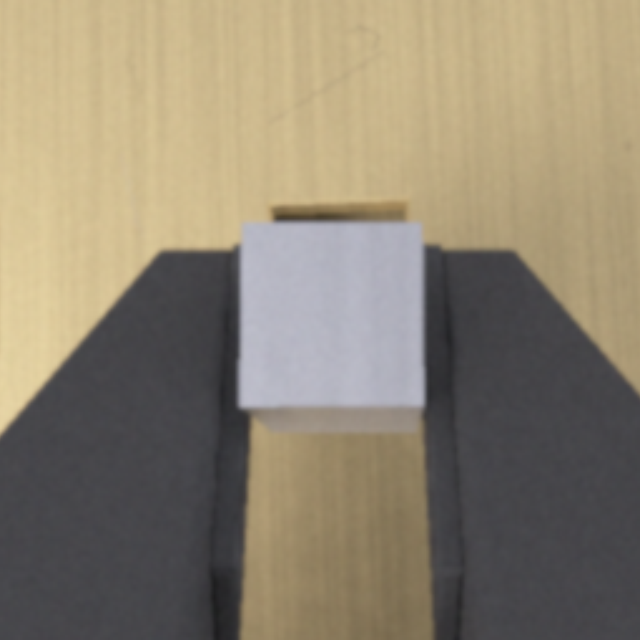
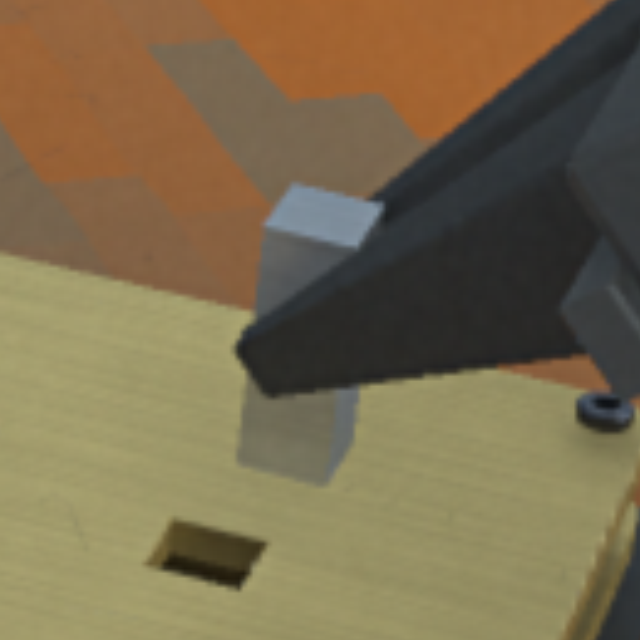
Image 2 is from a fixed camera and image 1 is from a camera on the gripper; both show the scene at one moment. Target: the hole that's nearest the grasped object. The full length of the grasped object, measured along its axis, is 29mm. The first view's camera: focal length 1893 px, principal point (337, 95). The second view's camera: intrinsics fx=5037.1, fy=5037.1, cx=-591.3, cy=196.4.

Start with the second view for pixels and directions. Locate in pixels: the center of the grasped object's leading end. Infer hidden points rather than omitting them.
(294, 454)
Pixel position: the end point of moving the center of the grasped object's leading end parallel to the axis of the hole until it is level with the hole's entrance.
(279, 570)
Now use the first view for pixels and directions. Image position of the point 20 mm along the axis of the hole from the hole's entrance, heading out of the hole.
(339, 230)
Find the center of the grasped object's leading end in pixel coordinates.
(344, 359)
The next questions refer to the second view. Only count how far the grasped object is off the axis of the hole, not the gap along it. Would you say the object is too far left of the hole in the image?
No
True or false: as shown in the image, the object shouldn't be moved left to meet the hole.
False
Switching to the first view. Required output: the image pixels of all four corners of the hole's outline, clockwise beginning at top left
(271, 205), (406, 200), (412, 336), (275, 341)
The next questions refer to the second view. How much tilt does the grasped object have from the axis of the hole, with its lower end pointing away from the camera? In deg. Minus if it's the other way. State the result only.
1.0
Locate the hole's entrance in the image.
(206, 552)
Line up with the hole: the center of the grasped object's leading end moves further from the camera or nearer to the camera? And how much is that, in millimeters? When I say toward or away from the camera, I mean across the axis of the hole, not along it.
Further, 1.6 mm
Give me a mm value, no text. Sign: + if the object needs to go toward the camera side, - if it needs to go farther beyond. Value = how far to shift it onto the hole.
-1.6
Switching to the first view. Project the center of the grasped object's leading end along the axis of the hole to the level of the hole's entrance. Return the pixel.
(345, 375)
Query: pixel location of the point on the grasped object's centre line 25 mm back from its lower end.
(333, 321)
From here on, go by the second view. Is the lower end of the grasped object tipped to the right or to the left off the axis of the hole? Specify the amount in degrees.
Right, 0.3°
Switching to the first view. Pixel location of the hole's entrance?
(341, 270)
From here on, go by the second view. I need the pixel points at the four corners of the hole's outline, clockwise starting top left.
(173, 516), (267, 540), (240, 588), (145, 564)
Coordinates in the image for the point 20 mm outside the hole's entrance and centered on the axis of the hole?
(226, 391)
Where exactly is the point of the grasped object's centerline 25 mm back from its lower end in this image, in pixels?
(320, 248)
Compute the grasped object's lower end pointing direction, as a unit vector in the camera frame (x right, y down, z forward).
[-0.02, 0.87, 0.50]
